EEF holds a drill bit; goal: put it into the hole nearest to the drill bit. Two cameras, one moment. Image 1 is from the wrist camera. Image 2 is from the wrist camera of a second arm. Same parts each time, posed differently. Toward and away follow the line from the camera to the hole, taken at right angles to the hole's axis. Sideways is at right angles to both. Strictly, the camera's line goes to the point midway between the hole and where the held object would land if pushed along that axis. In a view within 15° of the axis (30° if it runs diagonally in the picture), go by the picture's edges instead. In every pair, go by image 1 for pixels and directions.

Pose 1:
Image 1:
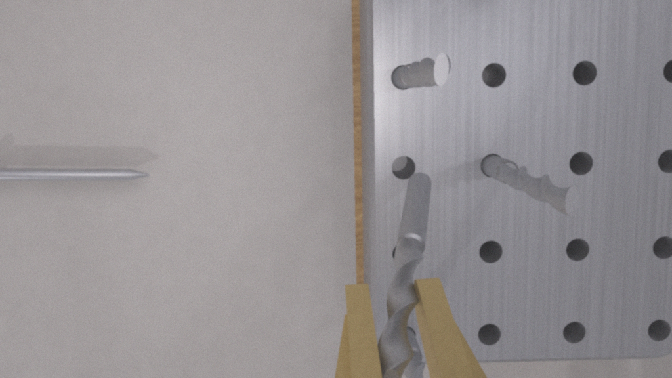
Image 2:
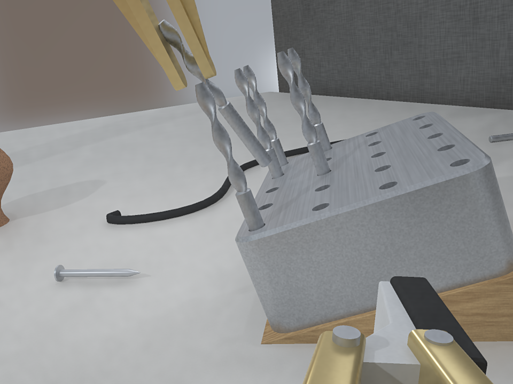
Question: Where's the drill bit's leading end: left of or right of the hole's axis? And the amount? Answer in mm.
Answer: right, 3.0 mm
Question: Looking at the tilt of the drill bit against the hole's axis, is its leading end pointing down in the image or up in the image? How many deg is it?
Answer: up, 16 degrees
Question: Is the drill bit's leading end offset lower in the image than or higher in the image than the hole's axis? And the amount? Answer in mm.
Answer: lower, 2.4 mm
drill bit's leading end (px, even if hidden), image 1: (420,182)

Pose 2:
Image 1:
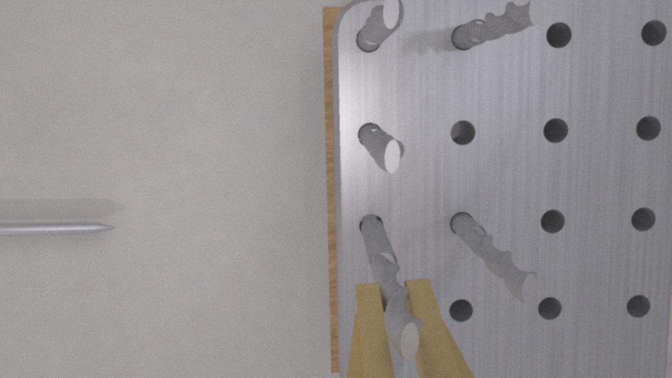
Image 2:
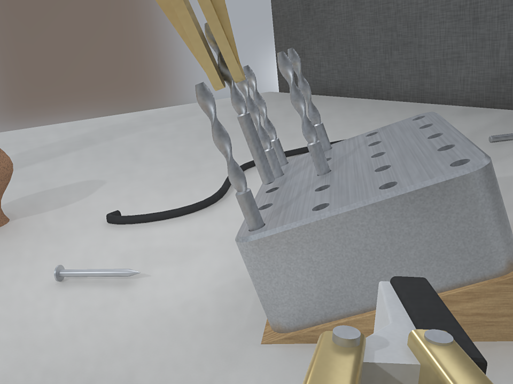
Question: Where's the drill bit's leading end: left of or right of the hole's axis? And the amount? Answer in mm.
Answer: 0.0 mm
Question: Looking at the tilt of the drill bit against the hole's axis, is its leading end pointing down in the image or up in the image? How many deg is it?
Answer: 0 degrees
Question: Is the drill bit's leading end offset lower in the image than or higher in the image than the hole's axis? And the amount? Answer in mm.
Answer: 0.0 mm
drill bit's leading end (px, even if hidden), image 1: (372,228)

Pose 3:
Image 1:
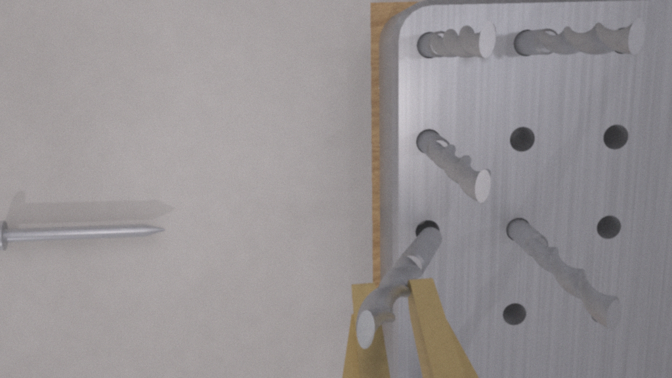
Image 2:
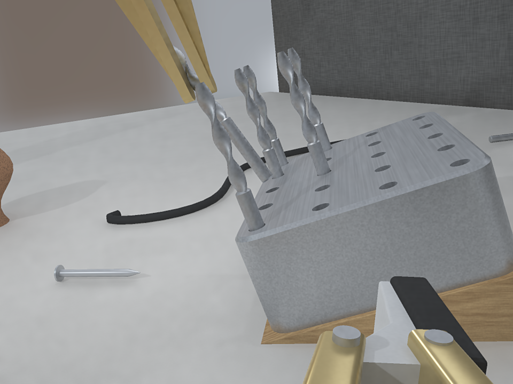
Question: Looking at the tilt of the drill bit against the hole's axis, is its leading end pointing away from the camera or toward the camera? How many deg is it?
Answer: away, 14 degrees
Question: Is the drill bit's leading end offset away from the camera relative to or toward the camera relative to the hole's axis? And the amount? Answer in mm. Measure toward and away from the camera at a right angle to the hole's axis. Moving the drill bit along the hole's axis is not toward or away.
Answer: away, 0.1 mm
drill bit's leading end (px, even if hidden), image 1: (430,238)

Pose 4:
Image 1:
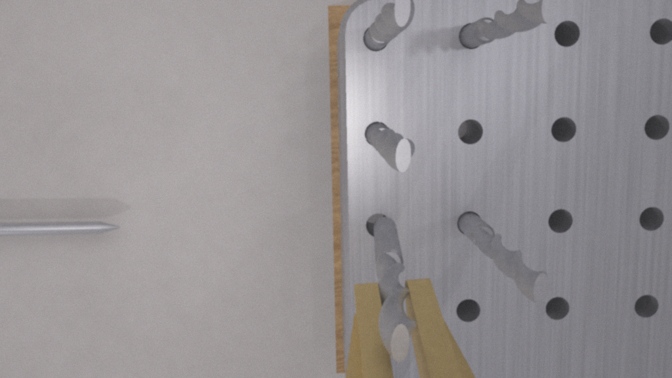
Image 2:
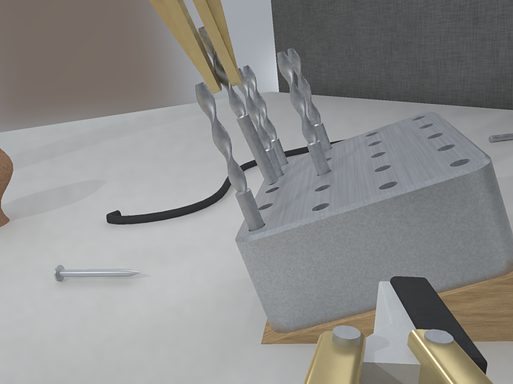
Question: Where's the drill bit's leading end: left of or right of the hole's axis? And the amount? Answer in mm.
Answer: right, 1.7 mm
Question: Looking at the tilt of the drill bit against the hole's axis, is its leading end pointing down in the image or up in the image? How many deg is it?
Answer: up, 1 degree
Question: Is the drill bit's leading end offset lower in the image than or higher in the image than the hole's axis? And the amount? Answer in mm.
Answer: higher, 0.2 mm
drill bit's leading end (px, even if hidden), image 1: (384,227)

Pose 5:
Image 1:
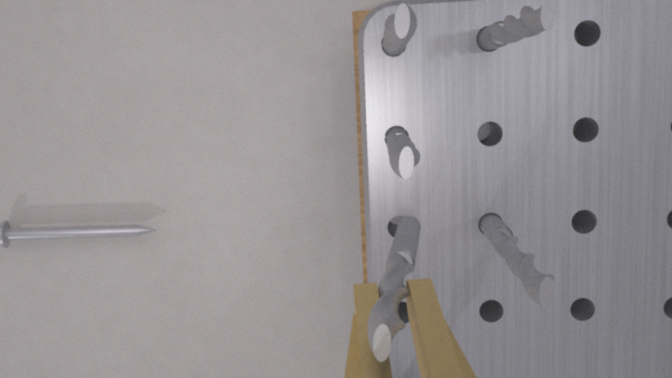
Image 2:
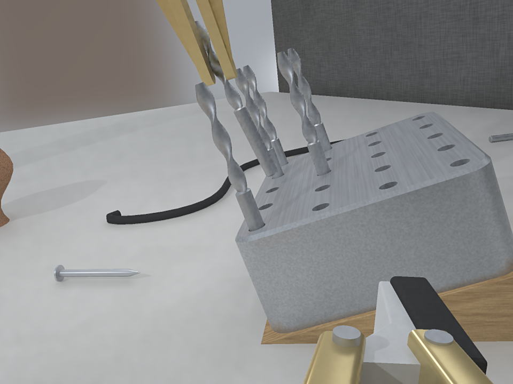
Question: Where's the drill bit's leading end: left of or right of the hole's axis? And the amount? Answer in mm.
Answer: right, 2.6 mm
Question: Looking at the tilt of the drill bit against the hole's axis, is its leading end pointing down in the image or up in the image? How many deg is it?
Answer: up, 1 degree
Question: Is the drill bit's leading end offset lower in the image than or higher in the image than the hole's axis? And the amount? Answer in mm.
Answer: higher, 2.1 mm
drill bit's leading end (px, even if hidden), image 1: (409,226)
